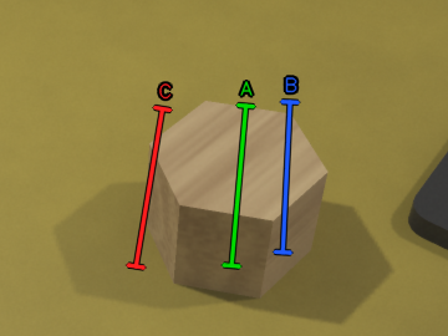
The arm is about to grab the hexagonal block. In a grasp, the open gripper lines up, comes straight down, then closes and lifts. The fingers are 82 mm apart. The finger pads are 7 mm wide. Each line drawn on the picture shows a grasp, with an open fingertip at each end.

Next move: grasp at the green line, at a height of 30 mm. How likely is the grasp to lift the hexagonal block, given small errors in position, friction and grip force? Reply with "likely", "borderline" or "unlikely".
likely
